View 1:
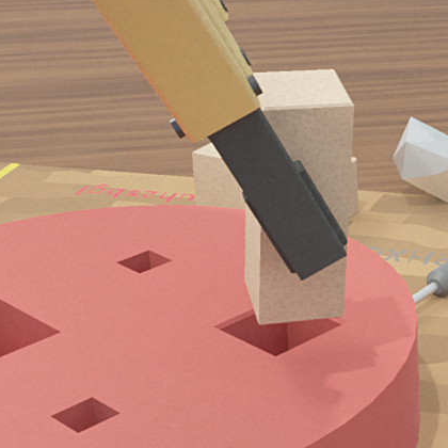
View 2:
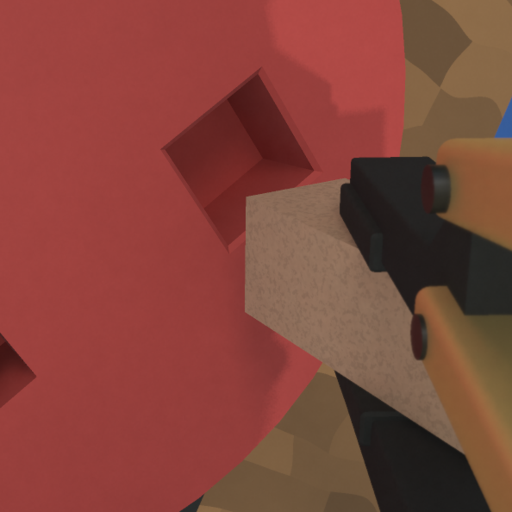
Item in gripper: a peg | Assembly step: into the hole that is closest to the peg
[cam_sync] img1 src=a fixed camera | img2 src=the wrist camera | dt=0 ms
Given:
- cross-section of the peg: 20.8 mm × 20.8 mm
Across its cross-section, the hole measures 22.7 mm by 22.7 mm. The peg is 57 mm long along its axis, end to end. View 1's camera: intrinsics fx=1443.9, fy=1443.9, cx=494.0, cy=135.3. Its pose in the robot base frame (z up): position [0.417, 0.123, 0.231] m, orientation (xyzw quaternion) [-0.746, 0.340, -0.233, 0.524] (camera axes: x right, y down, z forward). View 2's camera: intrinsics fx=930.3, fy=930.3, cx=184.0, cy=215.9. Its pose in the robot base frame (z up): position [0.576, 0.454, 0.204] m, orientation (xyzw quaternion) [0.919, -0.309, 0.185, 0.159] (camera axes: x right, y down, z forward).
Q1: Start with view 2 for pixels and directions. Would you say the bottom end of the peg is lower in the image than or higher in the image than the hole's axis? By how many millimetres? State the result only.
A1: Lower, 11.4 mm

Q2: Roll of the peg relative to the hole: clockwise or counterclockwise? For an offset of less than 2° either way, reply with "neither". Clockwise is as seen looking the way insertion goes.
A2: Clockwise

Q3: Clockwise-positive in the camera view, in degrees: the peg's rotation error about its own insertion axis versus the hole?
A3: 31°

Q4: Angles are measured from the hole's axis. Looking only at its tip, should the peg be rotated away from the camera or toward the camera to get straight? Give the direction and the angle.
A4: Away from the camera, 6°

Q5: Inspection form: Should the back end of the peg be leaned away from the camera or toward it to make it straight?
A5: The back end should be leaned 6° toward the camera.

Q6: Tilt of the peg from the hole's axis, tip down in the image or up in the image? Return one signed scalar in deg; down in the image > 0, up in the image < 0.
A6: -4

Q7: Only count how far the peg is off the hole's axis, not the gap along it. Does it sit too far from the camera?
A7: Yes.

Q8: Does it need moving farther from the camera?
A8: No.
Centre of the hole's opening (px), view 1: (280, 324)
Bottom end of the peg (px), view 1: (293, 299)
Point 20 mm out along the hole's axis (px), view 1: (276, 253)
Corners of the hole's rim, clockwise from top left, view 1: (218, 326), (285, 296), (343, 321), (276, 354)
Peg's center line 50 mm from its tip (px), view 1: (299, 116)
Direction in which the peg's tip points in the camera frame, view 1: [-0.08, 0.90, 0.42]
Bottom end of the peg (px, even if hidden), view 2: (293, 243)
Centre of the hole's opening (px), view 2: (245, 161)
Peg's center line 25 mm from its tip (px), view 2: (390, 291)
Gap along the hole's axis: 12.9 mm
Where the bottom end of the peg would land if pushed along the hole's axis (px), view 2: (256, 229)
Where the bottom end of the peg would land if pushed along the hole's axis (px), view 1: (296, 346)

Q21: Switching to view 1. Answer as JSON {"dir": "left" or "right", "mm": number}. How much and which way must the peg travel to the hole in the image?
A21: {"dir": "left", "mm": 3.6}

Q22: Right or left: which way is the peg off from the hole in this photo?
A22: It's off to the right.
